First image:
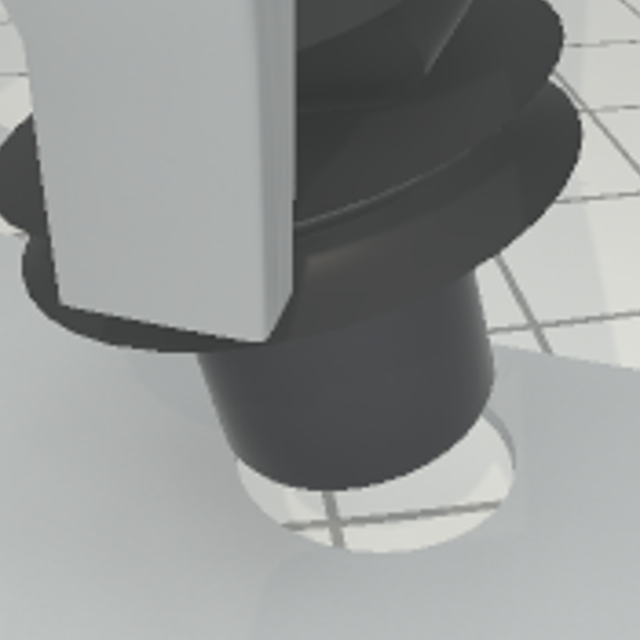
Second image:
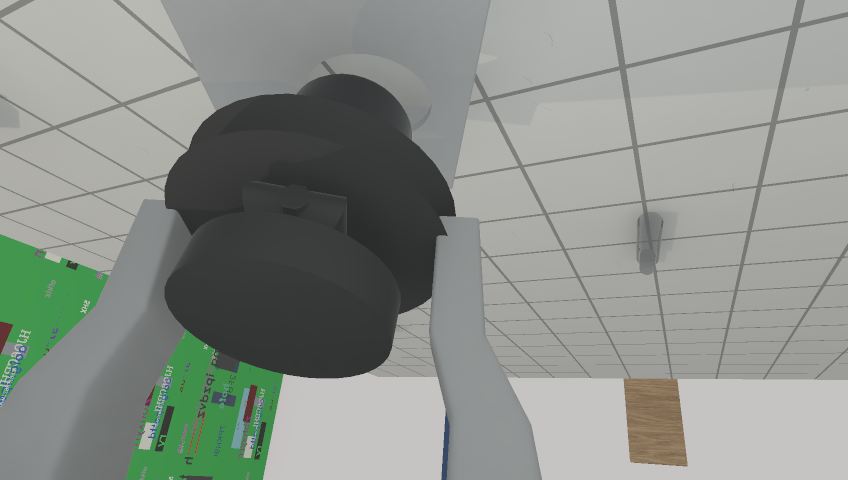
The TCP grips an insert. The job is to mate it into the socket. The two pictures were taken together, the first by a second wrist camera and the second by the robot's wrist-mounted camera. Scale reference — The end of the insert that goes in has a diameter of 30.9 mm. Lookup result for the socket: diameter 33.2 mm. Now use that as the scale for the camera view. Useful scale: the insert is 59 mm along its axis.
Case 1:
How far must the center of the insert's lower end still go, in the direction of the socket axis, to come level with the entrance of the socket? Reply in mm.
10 mm
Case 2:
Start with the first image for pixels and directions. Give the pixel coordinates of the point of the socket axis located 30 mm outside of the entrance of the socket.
(393, 239)
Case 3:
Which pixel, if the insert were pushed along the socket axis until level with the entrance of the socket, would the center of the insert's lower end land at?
(355, 463)
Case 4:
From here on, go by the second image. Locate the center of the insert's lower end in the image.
(352, 125)
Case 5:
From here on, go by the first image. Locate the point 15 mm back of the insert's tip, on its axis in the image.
(329, 294)
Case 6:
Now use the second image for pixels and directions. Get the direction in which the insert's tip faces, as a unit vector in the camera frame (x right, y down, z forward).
[0.13, -0.76, 0.64]
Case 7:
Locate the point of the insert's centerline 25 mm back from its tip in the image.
(328, 194)
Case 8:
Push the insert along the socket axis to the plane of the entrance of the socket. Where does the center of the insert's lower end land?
(358, 95)
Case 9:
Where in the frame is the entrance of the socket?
(369, 100)
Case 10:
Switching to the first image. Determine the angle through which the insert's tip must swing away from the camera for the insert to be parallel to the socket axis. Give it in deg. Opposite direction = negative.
0
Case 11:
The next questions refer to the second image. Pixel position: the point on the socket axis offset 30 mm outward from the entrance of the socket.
(353, 199)
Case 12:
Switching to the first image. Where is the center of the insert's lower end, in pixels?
(360, 401)
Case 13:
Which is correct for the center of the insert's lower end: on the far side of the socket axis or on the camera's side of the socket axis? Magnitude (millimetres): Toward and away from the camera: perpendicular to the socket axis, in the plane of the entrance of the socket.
2 mm to the camera's side
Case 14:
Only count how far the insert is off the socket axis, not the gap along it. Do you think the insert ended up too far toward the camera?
Yes
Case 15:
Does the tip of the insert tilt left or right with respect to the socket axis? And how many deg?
16° right
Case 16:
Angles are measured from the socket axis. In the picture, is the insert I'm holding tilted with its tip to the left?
No
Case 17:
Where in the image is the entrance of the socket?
(376, 451)
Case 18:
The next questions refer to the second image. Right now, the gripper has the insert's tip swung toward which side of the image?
Right
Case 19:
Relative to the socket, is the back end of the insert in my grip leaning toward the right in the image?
No
